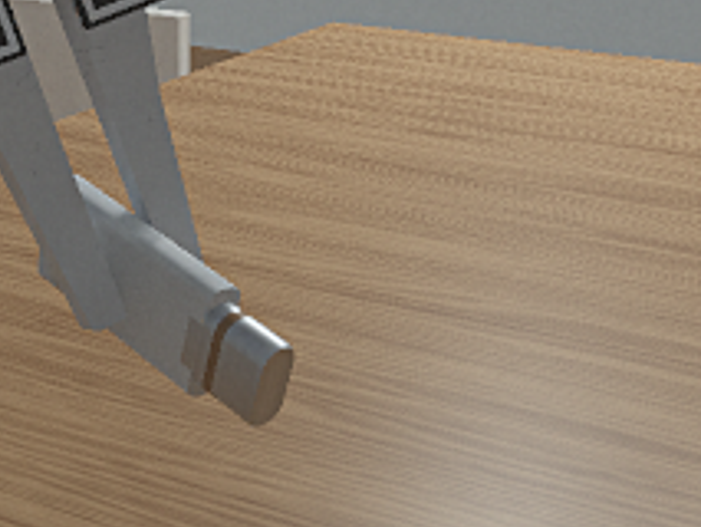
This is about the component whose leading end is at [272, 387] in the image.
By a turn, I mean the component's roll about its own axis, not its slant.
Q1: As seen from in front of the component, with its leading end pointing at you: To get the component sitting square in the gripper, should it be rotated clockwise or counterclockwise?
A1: Counterclockwise
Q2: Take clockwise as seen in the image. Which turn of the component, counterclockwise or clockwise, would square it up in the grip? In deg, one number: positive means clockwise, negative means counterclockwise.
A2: -17
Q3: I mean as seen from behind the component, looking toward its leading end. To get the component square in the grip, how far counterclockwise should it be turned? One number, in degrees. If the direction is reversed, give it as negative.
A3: -17
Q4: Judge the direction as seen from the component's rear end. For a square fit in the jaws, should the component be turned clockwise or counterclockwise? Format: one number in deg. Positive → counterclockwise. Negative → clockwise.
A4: -17
